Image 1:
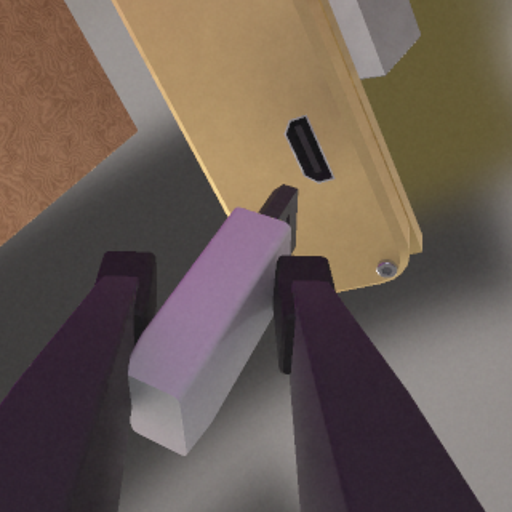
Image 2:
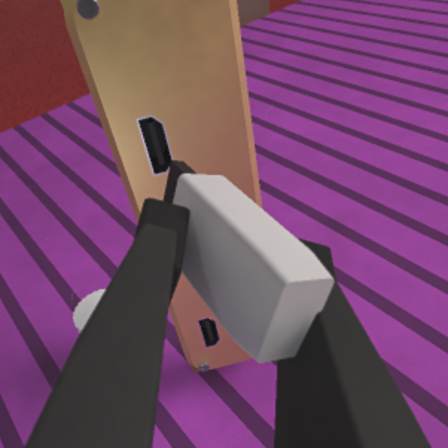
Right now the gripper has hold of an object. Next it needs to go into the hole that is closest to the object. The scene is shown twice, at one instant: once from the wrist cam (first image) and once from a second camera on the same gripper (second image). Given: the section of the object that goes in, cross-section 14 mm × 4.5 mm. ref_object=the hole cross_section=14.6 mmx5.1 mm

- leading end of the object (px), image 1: (285, 214)
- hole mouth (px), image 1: (307, 151)
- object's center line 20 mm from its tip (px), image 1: (233, 294)
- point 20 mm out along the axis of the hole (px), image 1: (293, 207)
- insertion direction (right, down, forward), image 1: [0.23, -0.52, 0.82]
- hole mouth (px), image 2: (157, 145)
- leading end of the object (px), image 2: (173, 192)
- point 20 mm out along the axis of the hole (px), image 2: (167, 190)
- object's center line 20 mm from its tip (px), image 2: (219, 241)
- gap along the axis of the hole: 0.0216 m
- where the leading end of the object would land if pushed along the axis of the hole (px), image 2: (161, 144)
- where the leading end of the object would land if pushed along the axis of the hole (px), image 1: (302, 153)
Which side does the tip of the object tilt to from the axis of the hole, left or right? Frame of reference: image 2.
left
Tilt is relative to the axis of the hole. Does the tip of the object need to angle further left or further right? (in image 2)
Further right
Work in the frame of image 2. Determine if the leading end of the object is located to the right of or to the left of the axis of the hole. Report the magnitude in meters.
0.0012 m right
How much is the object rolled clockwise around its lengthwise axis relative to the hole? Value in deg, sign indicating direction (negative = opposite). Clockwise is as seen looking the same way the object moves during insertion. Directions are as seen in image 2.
+27
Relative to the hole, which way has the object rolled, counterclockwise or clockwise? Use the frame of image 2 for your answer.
clockwise
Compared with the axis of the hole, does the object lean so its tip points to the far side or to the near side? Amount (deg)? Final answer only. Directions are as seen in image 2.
1° to the far side
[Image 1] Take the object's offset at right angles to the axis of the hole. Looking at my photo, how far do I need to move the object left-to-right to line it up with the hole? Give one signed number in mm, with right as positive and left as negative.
+1.0 mm
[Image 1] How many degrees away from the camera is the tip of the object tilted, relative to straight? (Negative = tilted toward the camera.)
-10°
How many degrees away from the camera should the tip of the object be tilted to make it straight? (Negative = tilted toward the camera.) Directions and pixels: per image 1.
10°
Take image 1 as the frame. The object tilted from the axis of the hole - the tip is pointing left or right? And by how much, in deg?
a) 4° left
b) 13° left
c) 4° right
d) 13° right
d
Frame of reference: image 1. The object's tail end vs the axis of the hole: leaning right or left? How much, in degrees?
13° left
